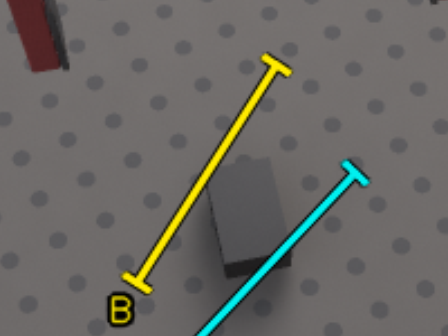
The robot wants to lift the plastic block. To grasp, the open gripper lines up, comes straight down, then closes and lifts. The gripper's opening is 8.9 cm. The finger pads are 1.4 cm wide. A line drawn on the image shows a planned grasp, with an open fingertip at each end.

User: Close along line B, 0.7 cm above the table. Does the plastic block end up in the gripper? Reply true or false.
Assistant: false
